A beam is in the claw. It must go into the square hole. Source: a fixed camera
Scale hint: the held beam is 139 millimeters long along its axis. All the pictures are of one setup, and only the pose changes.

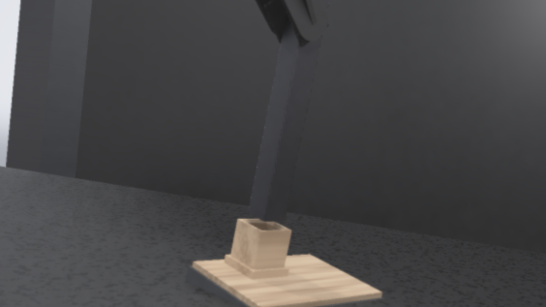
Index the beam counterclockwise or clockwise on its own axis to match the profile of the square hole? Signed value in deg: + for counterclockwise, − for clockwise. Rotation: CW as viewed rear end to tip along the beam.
0
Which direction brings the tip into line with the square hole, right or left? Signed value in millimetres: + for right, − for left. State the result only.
0
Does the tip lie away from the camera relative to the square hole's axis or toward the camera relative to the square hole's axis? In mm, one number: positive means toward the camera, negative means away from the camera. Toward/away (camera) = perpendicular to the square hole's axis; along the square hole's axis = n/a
0
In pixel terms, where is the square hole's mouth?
[264, 224]
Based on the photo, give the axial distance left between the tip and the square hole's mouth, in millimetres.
4 mm

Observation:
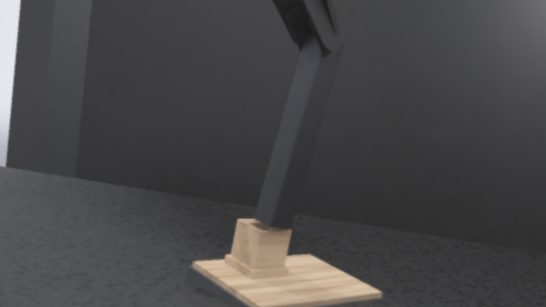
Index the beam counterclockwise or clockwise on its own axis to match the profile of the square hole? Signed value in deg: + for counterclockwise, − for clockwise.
0
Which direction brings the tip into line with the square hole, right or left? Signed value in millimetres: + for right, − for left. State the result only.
-4
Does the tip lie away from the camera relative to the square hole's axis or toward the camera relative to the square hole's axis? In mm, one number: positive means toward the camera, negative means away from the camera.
4
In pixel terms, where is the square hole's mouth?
[264, 224]
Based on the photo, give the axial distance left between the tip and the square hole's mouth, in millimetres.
2 mm

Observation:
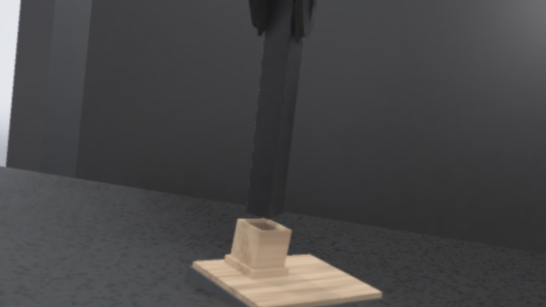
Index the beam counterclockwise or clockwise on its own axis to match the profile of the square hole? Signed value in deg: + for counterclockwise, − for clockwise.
-20
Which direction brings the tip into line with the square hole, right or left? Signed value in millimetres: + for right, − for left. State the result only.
1
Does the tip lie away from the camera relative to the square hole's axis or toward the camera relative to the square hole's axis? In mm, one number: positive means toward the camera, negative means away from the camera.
-1
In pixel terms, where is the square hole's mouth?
[264, 224]
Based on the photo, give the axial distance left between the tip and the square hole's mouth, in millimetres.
6 mm
